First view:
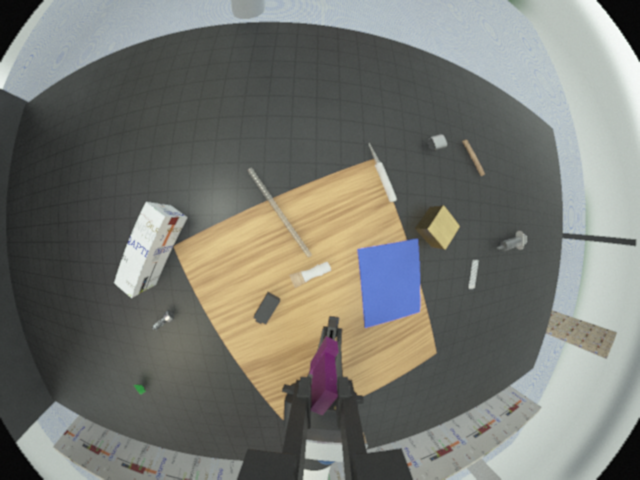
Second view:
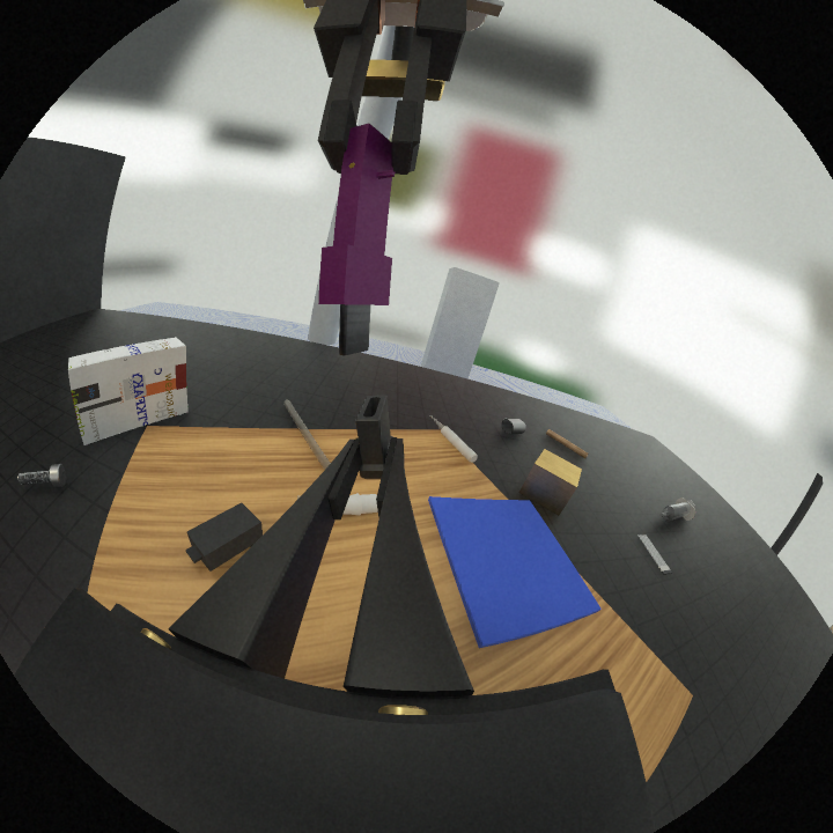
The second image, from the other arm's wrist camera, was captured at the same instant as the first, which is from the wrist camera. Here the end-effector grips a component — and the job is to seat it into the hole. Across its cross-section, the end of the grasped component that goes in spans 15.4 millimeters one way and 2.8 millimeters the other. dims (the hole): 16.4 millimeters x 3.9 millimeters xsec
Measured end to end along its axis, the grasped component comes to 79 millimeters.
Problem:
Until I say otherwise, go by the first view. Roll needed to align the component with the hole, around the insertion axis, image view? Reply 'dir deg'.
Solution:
ccw 22

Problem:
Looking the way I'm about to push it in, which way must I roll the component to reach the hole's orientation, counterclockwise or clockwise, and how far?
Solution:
Counterclockwise, 22°.

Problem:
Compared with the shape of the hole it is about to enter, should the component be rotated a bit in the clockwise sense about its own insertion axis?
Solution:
No

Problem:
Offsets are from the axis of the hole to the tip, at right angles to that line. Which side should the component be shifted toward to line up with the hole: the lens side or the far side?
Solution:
the far side

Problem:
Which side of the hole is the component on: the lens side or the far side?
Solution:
the lens side

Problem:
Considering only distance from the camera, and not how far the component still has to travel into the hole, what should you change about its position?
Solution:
Move it farther from the camera

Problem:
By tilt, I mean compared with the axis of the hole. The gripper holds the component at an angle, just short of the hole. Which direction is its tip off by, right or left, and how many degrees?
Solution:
Left, 6 degrees

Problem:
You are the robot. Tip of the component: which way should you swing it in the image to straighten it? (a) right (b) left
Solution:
a

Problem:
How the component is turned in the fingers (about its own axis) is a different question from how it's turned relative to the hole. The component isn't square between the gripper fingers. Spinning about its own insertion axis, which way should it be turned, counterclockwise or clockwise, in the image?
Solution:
counterclockwise

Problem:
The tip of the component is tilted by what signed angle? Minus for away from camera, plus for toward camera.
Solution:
-6°

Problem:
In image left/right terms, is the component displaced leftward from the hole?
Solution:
Yes

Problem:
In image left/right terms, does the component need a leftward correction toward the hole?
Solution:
No

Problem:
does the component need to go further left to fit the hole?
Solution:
no
